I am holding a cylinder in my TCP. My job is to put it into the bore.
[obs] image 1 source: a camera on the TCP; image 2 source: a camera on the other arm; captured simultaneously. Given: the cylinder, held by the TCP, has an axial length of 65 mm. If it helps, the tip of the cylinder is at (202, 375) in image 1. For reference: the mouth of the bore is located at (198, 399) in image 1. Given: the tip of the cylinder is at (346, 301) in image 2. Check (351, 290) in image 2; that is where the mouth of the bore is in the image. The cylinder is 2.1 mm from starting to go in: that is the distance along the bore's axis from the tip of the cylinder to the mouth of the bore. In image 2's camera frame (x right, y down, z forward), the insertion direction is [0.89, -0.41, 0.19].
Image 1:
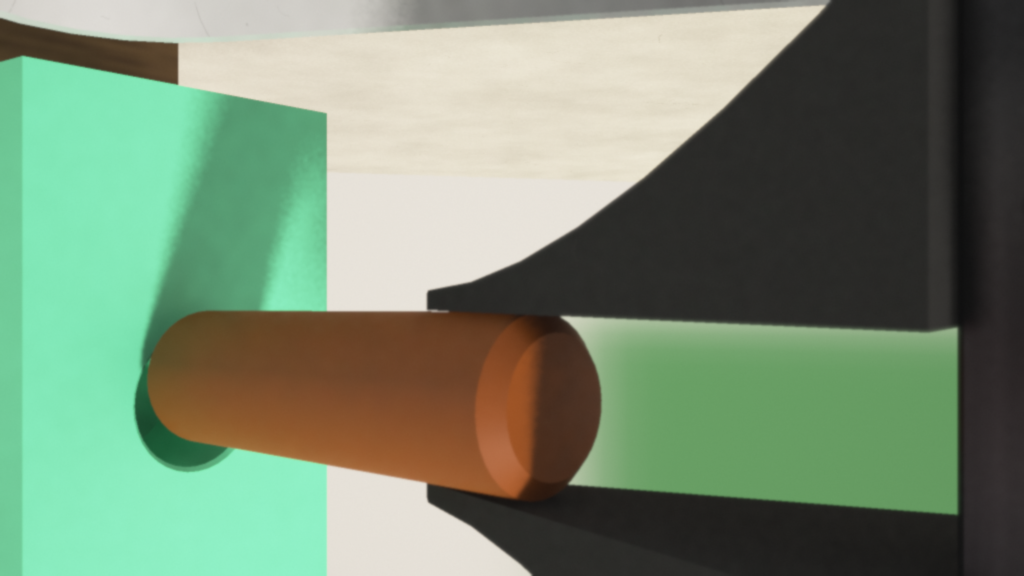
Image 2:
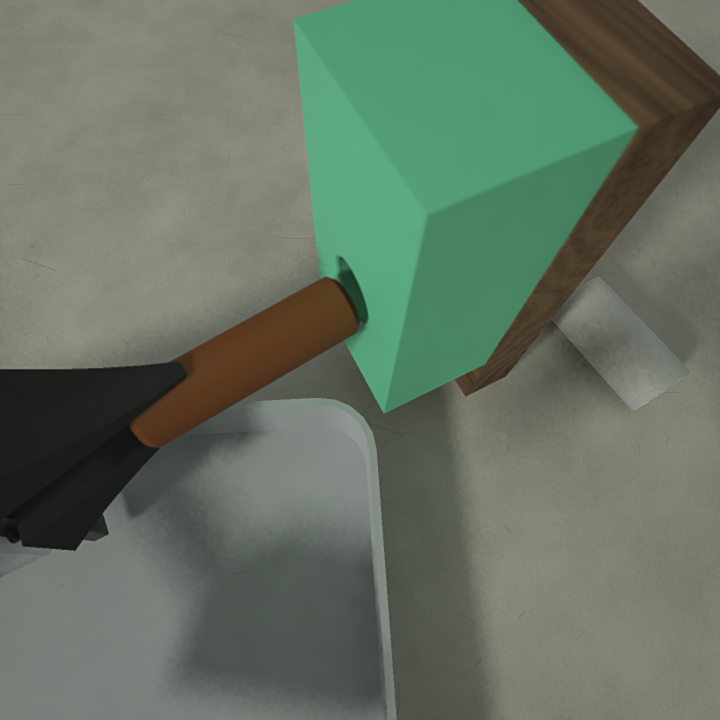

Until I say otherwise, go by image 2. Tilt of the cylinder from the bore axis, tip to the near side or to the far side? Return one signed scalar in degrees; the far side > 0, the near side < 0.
1.8
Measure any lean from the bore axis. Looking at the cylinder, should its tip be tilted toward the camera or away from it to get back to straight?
toward
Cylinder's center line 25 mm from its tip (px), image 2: (269, 345)
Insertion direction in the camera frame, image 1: [-0.80, 0.00, 0.59]
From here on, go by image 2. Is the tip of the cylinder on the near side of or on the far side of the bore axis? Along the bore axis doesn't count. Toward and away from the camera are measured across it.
Far side
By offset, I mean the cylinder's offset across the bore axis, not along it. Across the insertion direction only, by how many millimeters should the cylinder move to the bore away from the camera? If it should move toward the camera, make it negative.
-2.9 mm
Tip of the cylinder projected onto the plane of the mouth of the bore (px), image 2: (352, 299)
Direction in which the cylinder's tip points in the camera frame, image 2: [0.84, -0.50, 0.21]
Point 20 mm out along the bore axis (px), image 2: (285, 318)
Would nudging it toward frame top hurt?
No
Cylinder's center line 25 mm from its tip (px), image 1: (308, 384)
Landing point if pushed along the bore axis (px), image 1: (192, 374)
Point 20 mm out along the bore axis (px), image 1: (291, 410)
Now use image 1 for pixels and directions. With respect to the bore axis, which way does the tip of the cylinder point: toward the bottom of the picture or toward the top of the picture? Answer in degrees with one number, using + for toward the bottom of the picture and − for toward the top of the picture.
0.0
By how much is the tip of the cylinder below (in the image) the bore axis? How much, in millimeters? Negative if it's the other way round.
-3.5
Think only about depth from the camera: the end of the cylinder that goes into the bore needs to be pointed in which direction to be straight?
Toward the camera
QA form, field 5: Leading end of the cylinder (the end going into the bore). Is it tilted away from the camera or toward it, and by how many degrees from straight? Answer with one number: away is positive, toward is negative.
6.1°
